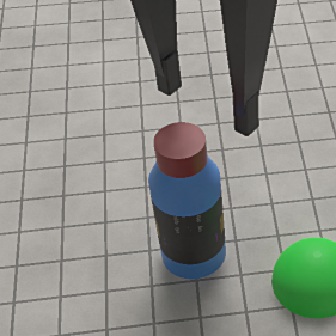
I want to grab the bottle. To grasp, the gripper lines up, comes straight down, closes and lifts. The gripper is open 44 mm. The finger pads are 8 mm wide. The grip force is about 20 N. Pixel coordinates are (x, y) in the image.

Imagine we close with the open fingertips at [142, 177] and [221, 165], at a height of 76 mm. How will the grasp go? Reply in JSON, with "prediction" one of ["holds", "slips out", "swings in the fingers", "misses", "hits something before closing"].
{"prediction": "holds"}
